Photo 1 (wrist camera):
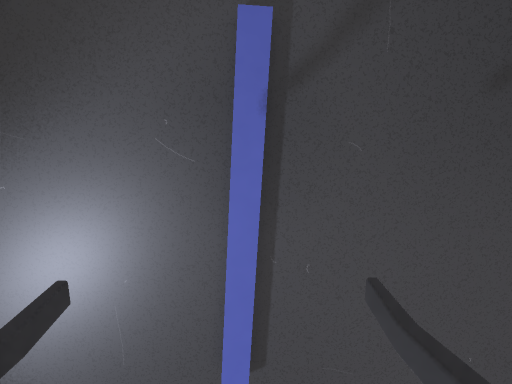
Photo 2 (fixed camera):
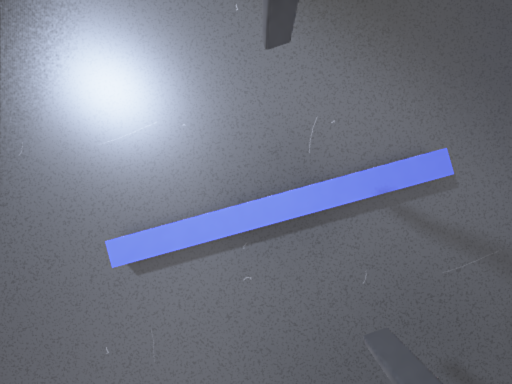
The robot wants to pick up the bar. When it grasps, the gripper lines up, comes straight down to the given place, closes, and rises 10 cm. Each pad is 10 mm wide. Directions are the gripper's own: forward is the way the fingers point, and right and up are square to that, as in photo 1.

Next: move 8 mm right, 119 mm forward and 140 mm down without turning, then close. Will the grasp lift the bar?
Yes

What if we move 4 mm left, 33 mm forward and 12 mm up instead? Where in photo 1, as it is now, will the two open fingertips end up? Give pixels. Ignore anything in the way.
(93, 230) and (335, 228)

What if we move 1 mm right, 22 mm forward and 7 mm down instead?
(97, 282) and (349, 279)

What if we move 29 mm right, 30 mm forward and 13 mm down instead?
(169, 284) and (405, 281)
